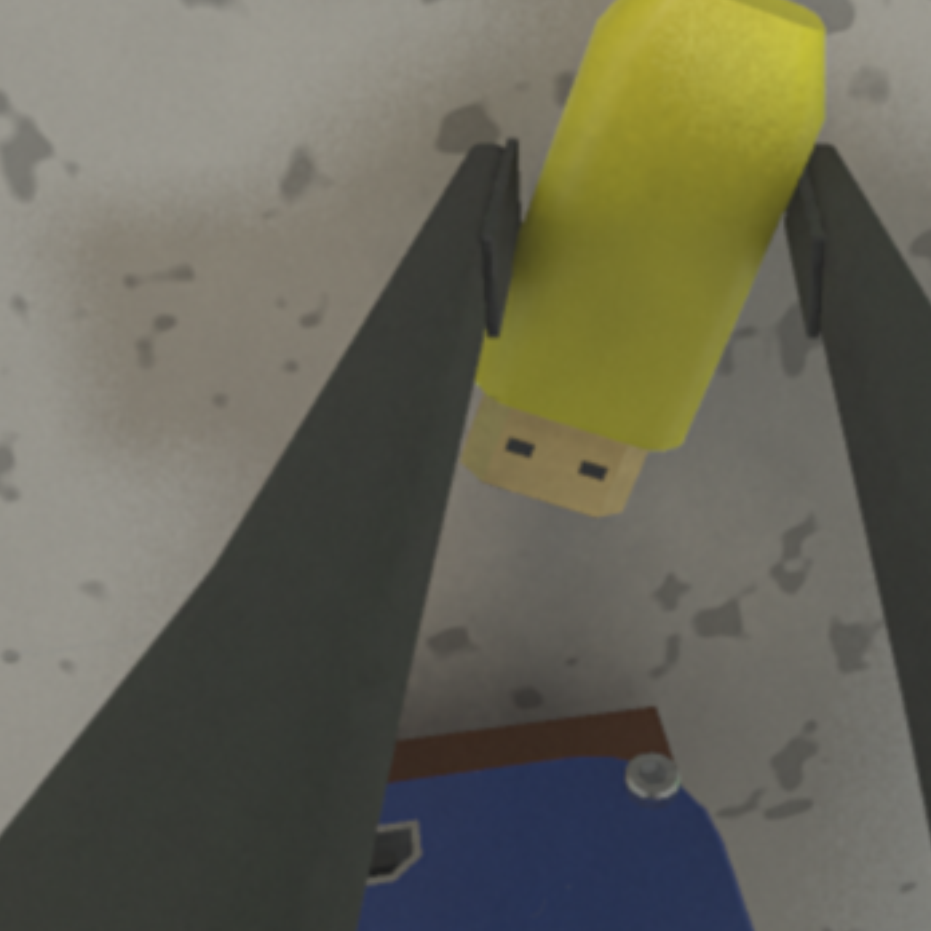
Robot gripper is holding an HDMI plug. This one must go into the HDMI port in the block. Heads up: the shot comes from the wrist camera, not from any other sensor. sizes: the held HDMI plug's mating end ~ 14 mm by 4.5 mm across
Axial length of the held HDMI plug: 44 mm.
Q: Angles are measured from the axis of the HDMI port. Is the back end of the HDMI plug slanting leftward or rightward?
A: It slants rightward.
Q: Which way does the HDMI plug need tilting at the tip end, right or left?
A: Right
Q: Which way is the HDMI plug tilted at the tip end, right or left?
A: Left
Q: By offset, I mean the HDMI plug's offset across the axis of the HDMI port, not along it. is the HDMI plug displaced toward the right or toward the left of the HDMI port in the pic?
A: toward the right
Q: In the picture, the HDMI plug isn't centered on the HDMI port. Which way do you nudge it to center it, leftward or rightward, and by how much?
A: Leftward, 17 mm
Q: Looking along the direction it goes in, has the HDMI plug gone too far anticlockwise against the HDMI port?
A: No
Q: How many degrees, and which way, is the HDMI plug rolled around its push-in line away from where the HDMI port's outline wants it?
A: 14° clockwise.
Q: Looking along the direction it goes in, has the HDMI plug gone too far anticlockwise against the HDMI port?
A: No
